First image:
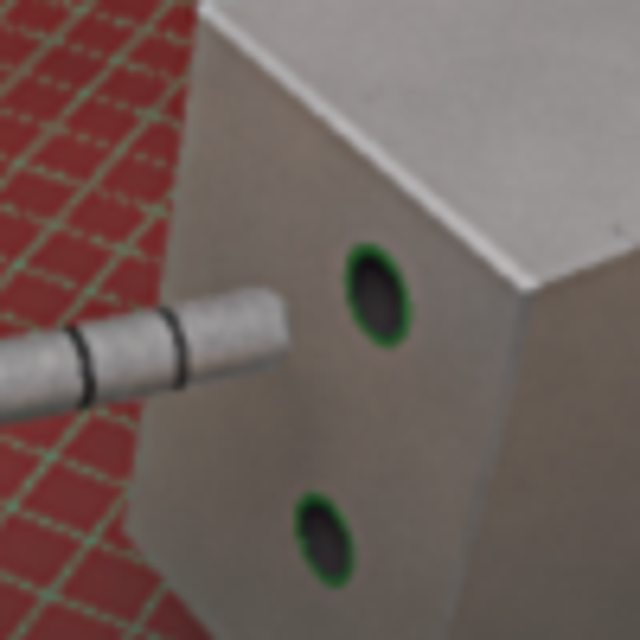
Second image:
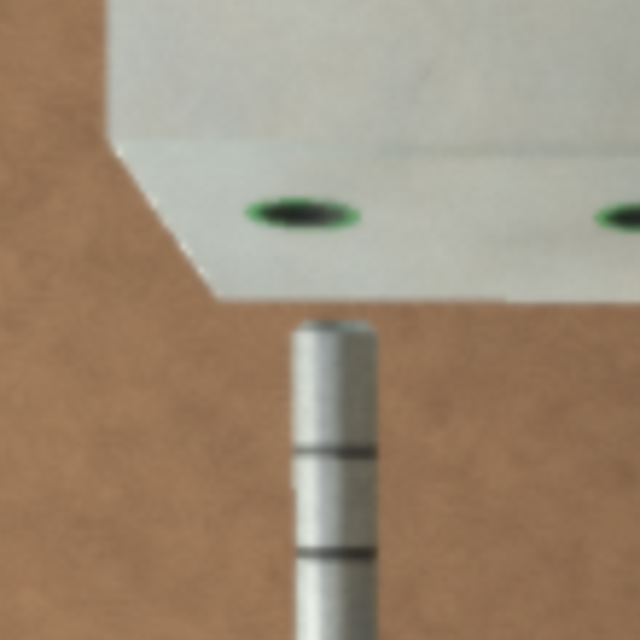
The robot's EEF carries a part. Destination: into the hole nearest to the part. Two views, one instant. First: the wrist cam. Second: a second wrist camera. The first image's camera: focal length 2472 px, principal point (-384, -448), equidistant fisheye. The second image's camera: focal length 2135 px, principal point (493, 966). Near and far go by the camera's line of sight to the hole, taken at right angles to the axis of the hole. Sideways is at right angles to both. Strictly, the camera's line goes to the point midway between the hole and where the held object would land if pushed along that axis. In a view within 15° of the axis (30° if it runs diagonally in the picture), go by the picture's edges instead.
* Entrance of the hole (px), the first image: (377, 295)
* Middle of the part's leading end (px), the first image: (279, 325)
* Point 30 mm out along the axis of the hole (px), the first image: (35, 409)
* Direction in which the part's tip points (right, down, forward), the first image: [0.97, -0.09, 0.21]
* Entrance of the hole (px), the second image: (303, 214)
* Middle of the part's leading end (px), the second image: (335, 320)
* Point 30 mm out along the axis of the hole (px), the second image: (299, 628)
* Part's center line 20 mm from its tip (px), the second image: (338, 592)
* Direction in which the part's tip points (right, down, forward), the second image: [0.01, -0.97, -0.23]
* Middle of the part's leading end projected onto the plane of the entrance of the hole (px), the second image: (336, 224)
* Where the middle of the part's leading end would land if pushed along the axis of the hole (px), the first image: (353, 299)

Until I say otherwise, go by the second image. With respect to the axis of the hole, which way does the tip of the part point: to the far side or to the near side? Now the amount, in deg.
Near side, 8 deg

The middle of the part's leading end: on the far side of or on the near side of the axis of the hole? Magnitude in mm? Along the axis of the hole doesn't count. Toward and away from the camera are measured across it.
Far side, 2.3 mm

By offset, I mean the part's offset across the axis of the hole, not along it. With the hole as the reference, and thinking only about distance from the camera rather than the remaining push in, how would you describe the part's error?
Further from the camera than the target

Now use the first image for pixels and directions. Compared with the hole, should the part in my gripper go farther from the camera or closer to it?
It should go closer to the camera.
